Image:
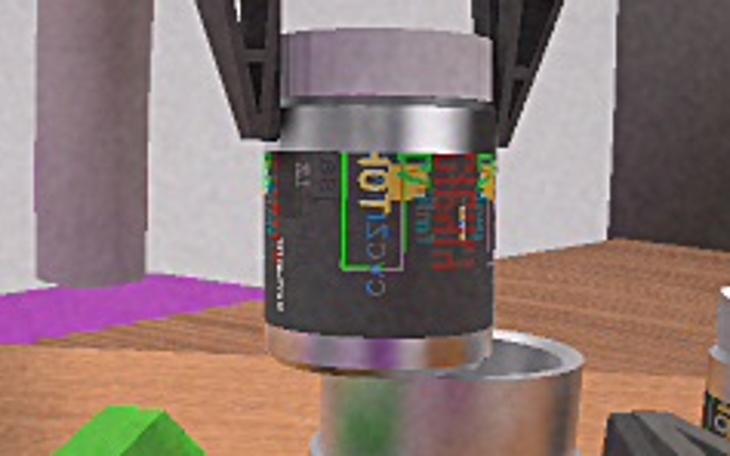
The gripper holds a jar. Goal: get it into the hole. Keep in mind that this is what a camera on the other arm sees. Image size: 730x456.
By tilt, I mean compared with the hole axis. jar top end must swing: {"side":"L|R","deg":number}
{"side":"R","deg":2}
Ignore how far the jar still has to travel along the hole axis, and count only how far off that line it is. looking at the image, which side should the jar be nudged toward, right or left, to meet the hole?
right
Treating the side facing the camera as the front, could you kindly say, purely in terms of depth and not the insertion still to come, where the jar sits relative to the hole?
In front of it
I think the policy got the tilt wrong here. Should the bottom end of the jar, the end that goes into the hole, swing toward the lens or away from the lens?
away
